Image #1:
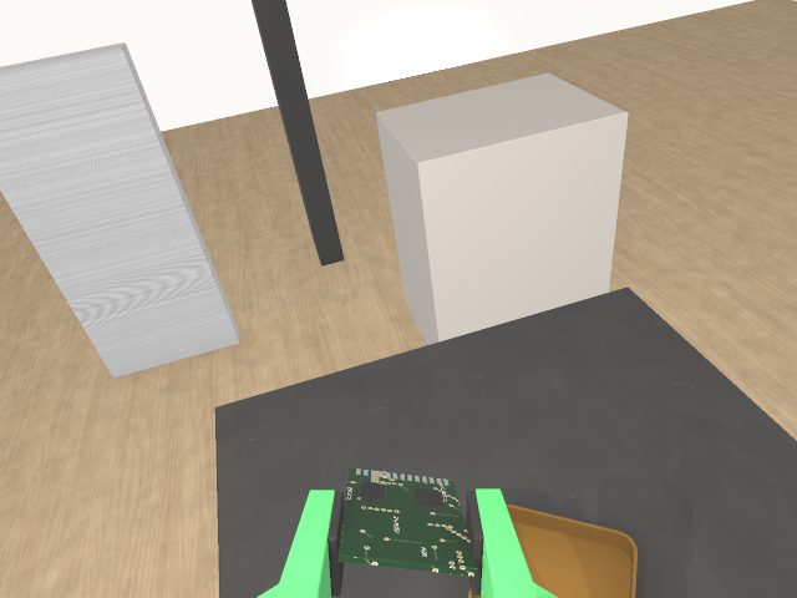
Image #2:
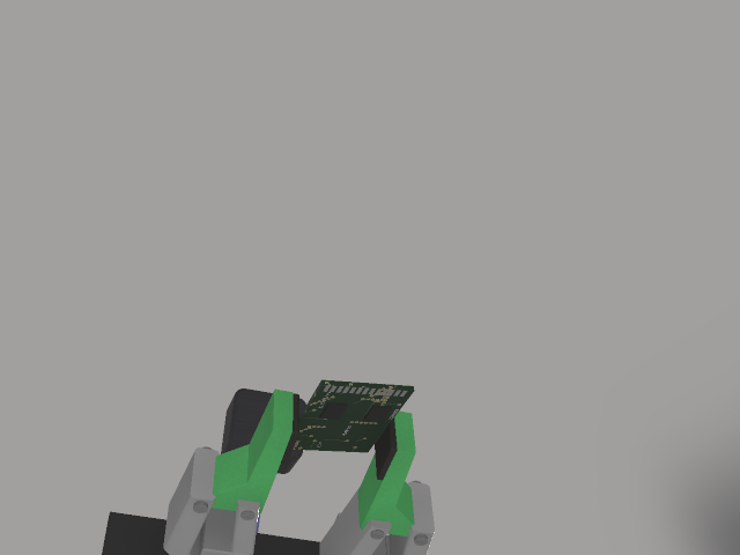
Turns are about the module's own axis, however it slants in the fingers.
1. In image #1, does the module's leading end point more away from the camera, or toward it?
Away
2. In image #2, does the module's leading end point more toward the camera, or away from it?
Toward
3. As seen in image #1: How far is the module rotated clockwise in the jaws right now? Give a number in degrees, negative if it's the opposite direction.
9
